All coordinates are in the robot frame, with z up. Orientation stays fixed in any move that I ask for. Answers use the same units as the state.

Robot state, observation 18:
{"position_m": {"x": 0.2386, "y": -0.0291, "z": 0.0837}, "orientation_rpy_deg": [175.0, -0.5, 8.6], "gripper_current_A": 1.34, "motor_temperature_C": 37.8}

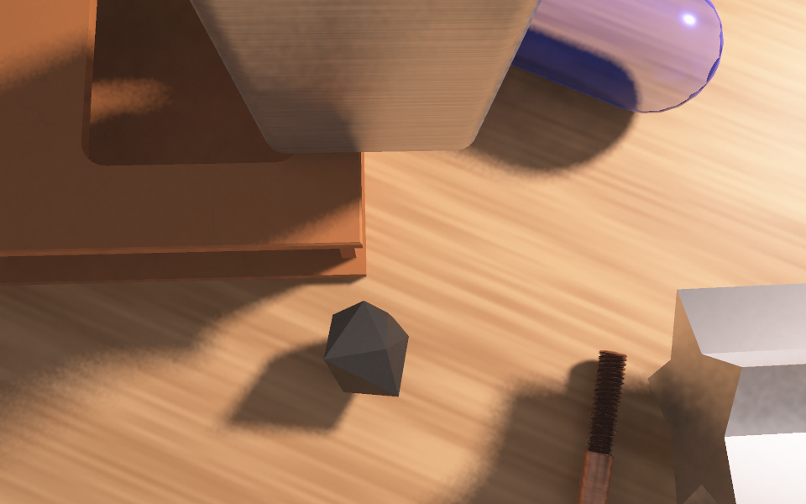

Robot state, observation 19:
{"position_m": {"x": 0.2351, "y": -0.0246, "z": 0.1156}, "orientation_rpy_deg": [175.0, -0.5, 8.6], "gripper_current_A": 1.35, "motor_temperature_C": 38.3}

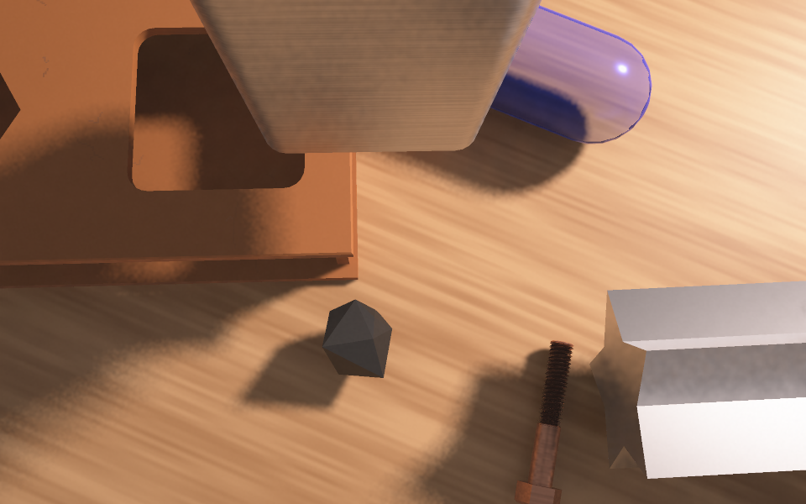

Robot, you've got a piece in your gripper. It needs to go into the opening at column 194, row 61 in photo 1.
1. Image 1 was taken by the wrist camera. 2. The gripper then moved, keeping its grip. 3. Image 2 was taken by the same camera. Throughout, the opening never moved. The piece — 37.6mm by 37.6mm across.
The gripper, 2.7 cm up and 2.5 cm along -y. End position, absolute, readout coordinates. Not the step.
{"x": 0.2351, "y": -0.0496, "z": 0.1426}
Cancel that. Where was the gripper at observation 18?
{"x": 0.2386, "y": -0.0291, "z": 0.0837}
